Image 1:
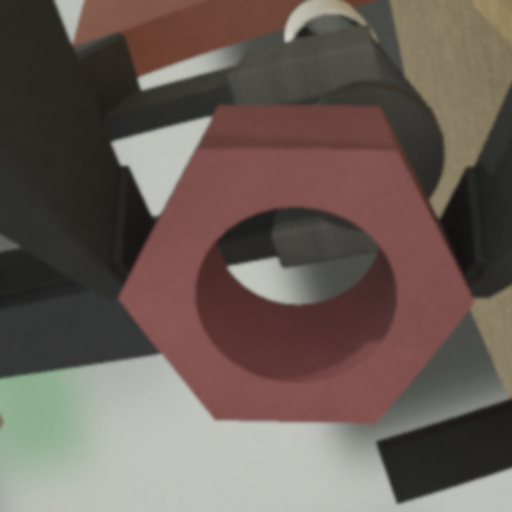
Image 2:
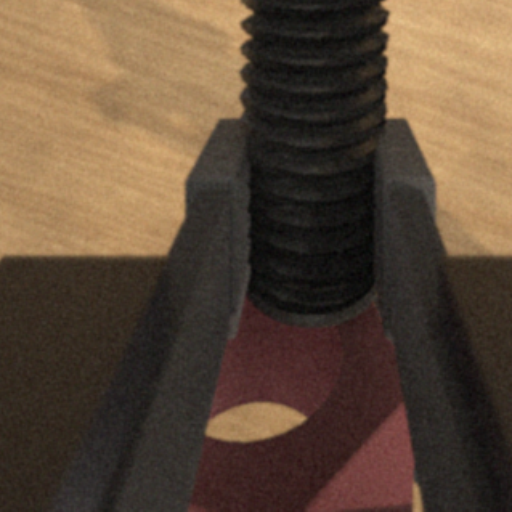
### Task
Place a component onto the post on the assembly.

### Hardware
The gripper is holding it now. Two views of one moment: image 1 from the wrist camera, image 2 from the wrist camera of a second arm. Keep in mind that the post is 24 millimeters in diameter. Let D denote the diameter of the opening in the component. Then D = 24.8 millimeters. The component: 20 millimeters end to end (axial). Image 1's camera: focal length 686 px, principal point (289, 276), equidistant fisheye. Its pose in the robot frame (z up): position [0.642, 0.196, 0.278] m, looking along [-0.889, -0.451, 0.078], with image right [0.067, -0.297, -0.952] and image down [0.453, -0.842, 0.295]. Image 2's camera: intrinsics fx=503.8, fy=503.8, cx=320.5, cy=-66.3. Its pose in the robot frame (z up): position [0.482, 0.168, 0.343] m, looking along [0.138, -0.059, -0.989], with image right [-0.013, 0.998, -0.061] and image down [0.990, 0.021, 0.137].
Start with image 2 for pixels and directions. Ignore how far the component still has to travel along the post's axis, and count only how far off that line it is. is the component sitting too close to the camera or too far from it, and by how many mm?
too close to the camera, 11.8 mm

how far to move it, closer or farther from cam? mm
farther, 11.8 mm

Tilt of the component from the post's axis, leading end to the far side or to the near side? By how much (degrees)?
2 deg to the far side

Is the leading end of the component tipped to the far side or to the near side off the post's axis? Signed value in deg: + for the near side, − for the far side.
-2

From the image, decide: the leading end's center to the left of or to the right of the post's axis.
Left

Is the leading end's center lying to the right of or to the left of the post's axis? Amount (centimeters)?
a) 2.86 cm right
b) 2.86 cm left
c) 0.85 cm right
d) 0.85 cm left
d
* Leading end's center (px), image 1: (298, 231)
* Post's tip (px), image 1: (368, 161)
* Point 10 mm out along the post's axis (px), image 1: (376, 185)
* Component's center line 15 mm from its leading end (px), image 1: (296, 280)
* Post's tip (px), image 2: (311, 272)
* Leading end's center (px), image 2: (253, 348)
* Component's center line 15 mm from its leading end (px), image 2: (253, 451)
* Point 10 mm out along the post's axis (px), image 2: (310, 329)
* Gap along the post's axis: 0.17 cm
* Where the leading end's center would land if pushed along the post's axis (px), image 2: (253, 336)
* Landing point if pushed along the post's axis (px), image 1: (298, 226)
